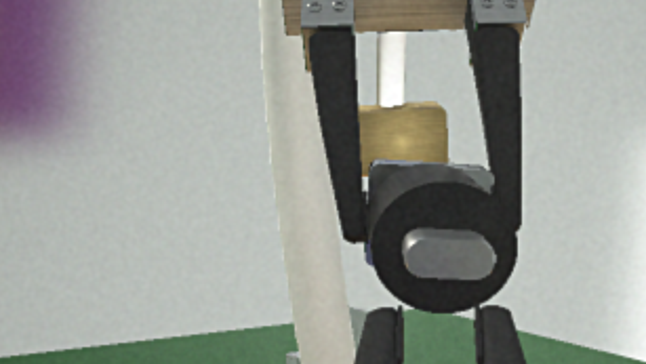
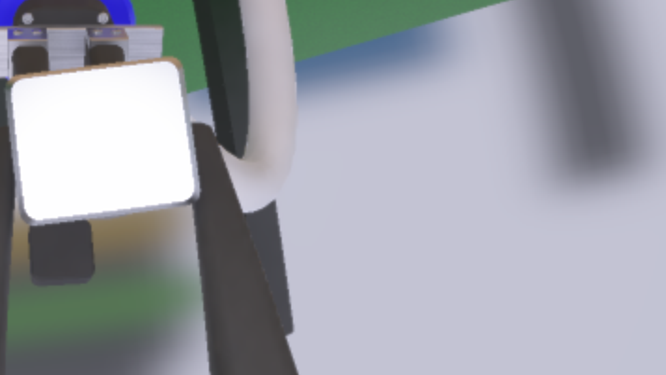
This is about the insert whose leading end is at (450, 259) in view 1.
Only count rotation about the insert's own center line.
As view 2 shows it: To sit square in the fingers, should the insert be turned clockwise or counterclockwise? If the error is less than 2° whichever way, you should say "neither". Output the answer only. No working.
clockwise
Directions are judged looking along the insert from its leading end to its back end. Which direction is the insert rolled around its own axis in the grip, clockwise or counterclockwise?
clockwise
